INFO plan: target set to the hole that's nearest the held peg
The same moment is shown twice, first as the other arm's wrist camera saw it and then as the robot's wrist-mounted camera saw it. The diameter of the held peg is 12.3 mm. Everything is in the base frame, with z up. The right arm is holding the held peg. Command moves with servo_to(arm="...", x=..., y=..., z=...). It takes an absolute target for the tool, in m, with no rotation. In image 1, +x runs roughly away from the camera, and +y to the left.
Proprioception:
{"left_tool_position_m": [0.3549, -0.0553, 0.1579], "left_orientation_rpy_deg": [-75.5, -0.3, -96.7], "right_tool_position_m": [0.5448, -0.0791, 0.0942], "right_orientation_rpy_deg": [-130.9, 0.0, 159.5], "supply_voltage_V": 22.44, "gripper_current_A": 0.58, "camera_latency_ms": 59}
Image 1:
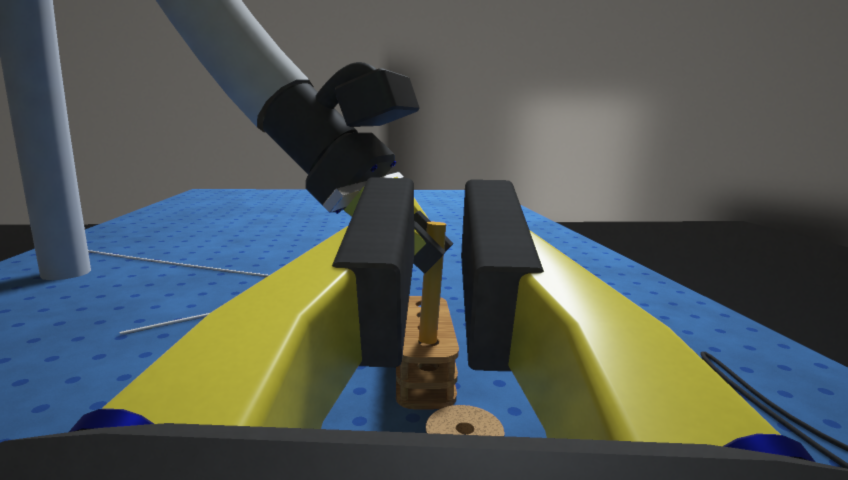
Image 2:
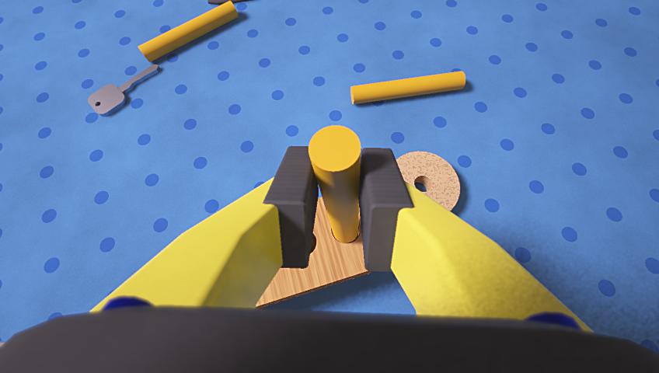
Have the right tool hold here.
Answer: servo_to(arm="right", x=0.5448, y=-0.0791, z=0.0942)
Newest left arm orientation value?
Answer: [-75.5, -0.3, -96.7]
